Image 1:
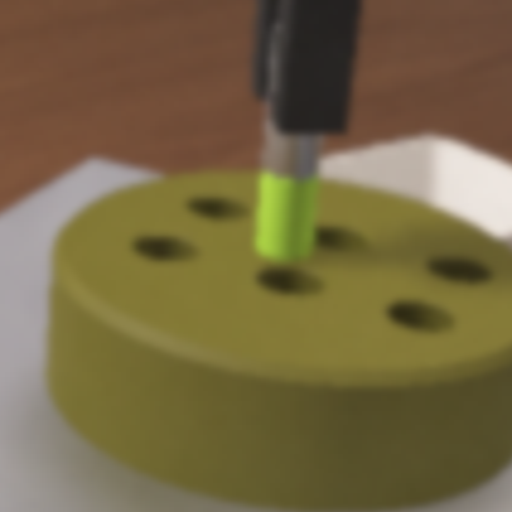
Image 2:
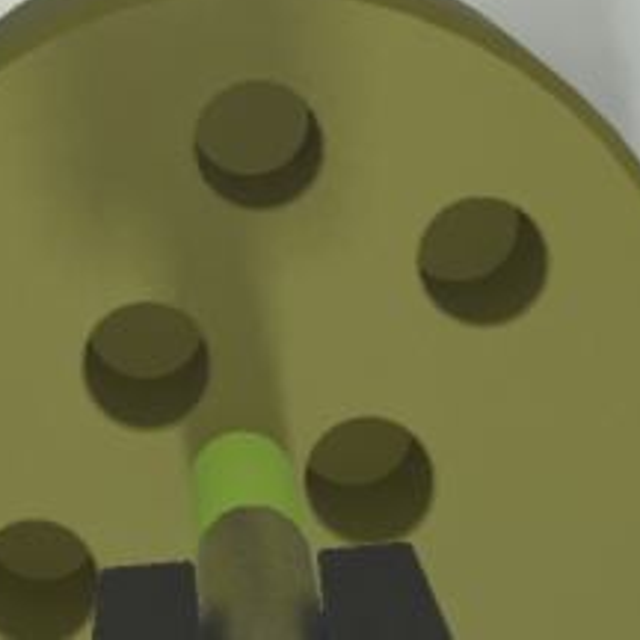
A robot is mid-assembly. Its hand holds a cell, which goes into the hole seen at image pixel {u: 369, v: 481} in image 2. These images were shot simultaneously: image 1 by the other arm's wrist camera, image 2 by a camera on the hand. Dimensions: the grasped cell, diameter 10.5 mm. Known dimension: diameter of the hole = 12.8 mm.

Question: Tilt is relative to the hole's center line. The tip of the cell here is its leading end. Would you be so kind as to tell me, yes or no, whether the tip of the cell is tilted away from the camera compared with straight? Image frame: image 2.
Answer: No

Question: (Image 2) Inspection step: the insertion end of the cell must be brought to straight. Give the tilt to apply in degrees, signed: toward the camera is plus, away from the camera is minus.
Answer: -2.0°

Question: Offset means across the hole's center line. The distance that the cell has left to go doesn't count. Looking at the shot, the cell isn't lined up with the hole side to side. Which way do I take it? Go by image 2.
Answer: Right

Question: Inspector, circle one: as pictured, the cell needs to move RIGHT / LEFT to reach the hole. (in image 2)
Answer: Right
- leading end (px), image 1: (284, 250)
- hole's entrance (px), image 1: (290, 280)
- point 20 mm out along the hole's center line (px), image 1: (304, 177)
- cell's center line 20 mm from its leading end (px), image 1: (292, 151)
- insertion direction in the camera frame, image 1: [-0.11, 0.86, 0.50]
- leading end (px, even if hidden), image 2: (242, 480)
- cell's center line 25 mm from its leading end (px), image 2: (260, 608)
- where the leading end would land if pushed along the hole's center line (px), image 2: (242, 479)
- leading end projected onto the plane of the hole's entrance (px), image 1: (283, 252)

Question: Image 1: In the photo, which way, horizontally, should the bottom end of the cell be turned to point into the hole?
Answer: Left
